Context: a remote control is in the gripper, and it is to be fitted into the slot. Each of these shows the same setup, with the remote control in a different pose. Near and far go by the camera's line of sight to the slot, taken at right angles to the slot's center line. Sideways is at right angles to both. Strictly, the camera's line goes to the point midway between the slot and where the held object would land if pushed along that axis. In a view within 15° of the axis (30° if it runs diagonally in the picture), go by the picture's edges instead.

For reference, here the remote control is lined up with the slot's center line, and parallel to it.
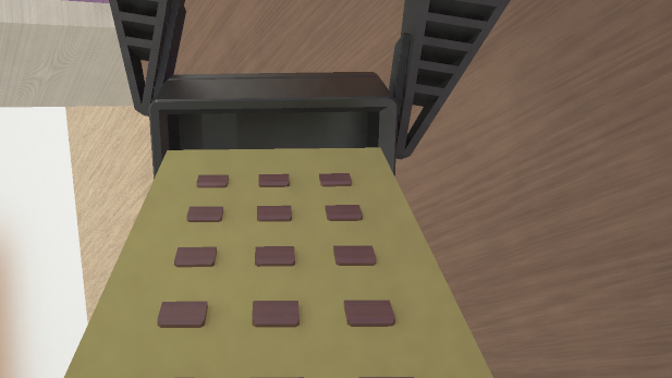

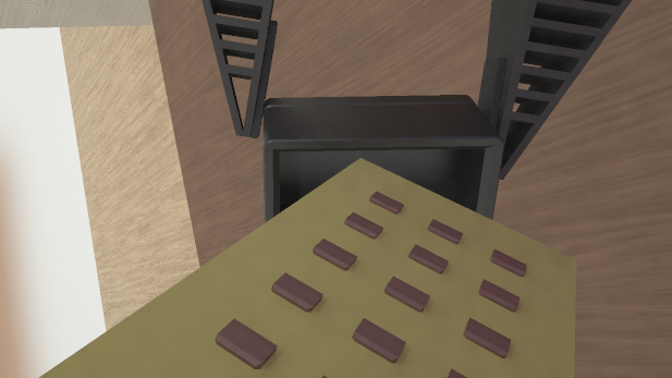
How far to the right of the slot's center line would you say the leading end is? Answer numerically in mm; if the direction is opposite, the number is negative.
8.5
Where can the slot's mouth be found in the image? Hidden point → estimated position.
(380, 199)
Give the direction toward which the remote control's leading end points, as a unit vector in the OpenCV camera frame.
[0.46, -0.14, 0.88]
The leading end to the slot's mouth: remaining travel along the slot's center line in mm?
23.5 mm

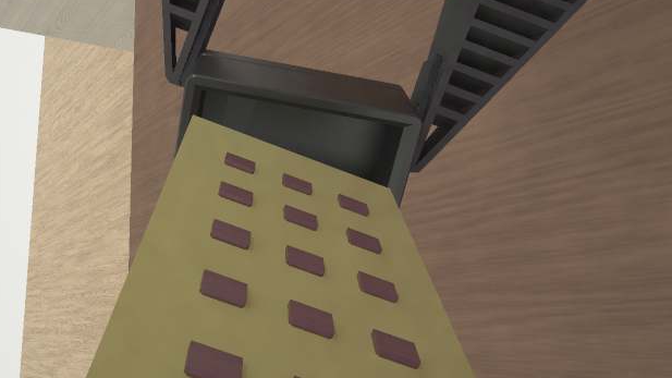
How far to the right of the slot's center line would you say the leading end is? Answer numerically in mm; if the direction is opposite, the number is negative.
-3.8
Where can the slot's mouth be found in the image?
(292, 159)
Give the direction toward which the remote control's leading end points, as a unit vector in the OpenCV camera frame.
[0.02, -0.28, 0.96]
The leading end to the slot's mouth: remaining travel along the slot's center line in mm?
17.3 mm

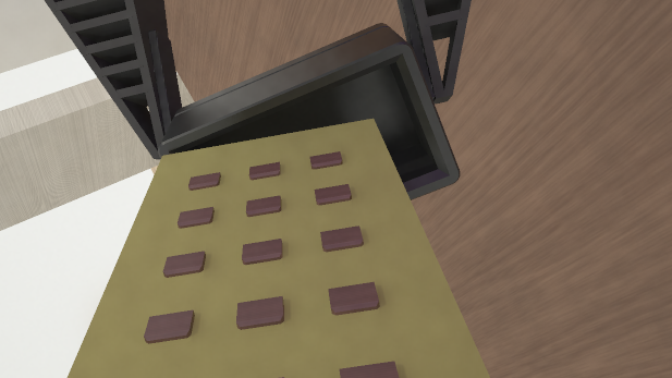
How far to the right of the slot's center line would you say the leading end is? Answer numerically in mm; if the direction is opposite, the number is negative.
-6.7
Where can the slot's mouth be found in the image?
(309, 163)
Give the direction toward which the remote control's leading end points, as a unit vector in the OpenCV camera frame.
[0.02, -0.31, 0.95]
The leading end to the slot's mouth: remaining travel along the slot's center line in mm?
0.7 mm

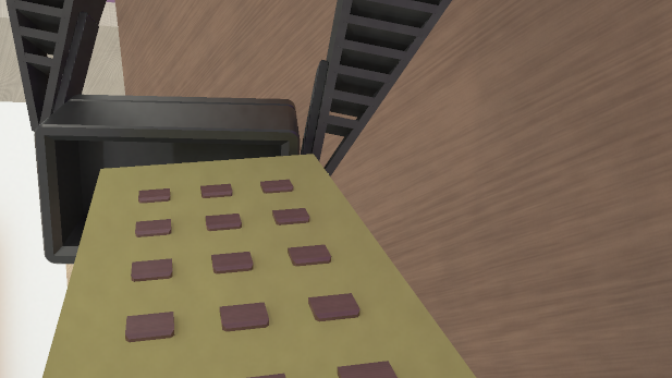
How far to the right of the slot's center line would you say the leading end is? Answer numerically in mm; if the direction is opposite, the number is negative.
8.4
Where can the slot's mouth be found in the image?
(167, 200)
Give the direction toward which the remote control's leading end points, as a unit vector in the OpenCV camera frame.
[-0.15, -0.24, 0.96]
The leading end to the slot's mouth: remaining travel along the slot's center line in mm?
3.5 mm

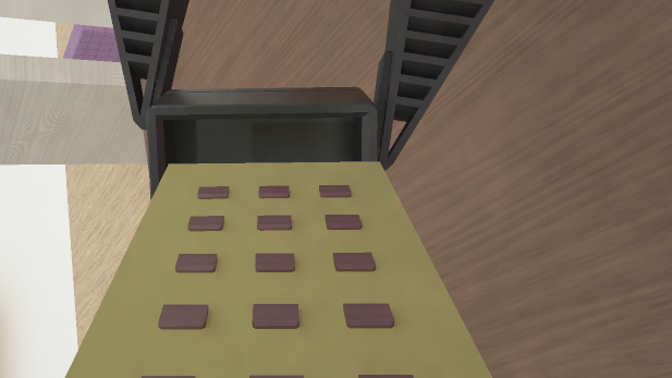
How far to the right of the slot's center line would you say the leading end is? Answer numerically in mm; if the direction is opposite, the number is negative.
2.5
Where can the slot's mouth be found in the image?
(263, 170)
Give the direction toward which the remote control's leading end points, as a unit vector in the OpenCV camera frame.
[0.02, -0.23, 0.97]
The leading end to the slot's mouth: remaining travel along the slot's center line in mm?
19.8 mm

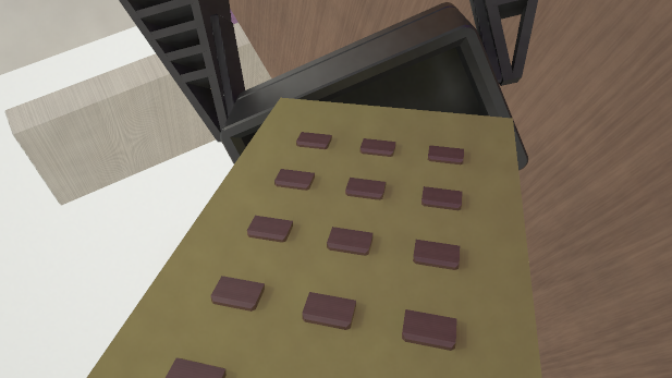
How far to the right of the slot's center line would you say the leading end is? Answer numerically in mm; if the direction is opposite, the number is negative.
3.4
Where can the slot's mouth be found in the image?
(370, 149)
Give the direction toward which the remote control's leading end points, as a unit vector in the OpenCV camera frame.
[0.30, -0.40, 0.86]
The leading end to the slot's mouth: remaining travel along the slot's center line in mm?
4.3 mm

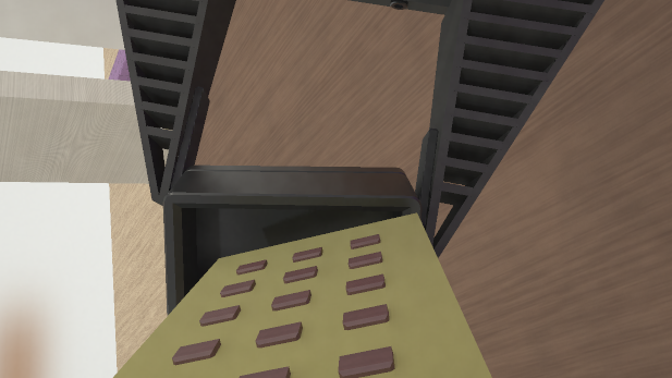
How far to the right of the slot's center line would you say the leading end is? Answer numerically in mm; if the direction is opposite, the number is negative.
7.6
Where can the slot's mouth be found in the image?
(290, 267)
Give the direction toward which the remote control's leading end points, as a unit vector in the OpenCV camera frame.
[0.17, -0.01, 0.99]
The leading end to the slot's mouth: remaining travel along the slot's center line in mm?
3.2 mm
